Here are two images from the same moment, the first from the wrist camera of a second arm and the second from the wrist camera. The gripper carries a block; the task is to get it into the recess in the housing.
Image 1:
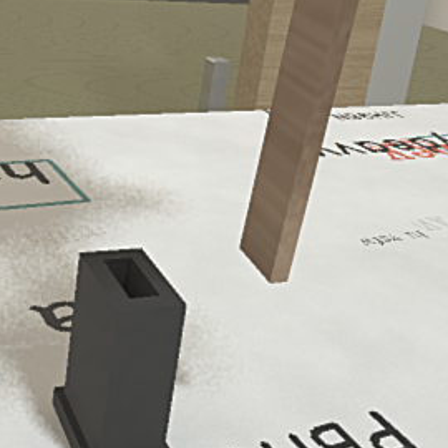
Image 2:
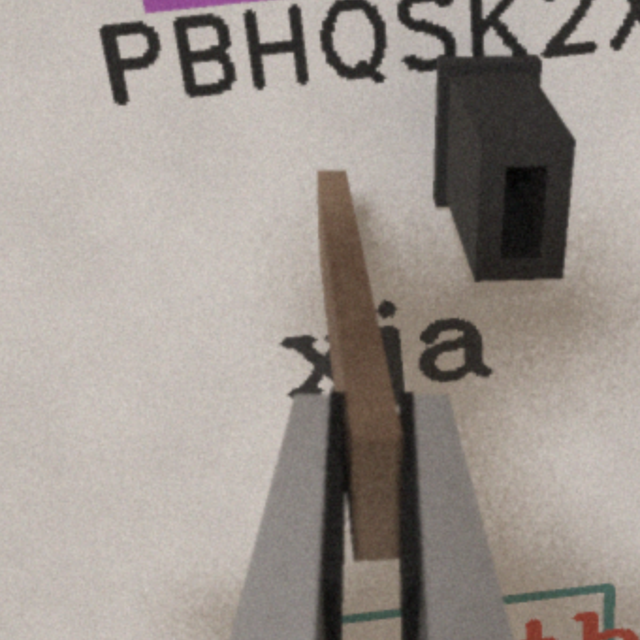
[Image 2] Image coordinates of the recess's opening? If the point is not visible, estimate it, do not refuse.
(523, 213)
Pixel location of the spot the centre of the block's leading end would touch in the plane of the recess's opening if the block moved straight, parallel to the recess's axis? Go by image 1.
(261, 269)
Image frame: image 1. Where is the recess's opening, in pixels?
(130, 277)
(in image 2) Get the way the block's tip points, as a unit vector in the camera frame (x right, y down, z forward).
[-0.08, -0.42, 0.90]
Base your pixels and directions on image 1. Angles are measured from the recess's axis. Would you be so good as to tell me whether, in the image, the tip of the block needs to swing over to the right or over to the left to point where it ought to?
It needs to swing 2° over to the right.
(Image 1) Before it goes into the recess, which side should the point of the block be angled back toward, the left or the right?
It should be angled back toward the right.
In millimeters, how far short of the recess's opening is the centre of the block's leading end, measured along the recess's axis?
0.7 mm
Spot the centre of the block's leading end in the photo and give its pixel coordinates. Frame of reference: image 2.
(332, 211)
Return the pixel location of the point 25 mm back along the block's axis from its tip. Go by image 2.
(340, 267)
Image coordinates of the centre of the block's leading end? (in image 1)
(262, 266)
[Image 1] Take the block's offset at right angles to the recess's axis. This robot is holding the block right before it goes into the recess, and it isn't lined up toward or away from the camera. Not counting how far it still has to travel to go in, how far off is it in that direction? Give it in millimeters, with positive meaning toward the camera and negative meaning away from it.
-14.8 mm
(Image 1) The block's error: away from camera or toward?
Away from the camera.
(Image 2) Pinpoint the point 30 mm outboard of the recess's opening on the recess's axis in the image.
(563, 296)
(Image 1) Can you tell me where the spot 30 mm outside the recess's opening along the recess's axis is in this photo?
(147, 147)
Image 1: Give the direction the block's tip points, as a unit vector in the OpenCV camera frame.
[-0.14, 0.93, 0.35]
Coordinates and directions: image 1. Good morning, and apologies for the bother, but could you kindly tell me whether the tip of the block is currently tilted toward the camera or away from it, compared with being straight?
Away
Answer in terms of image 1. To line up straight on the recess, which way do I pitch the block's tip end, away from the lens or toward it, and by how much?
Toward the lens, 4°
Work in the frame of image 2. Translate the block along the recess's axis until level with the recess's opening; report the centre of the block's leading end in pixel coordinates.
(331, 210)
